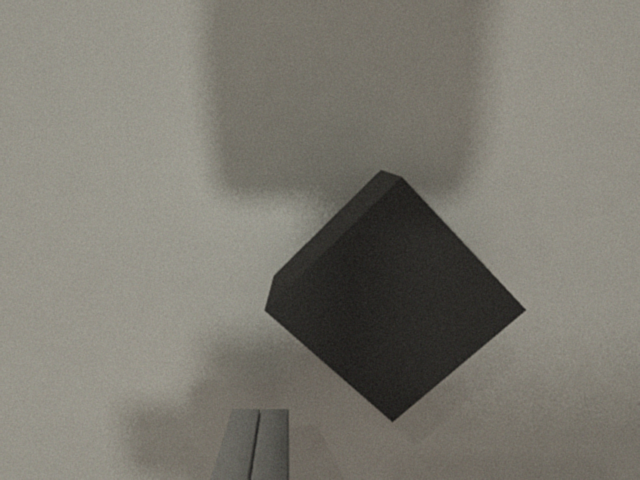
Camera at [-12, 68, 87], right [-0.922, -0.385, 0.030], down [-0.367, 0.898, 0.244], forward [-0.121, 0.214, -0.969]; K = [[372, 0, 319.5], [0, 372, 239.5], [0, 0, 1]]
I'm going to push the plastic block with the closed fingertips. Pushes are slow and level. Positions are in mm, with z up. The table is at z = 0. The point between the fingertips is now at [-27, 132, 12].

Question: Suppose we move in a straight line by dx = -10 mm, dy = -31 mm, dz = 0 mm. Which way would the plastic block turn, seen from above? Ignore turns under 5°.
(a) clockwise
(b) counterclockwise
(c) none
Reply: c
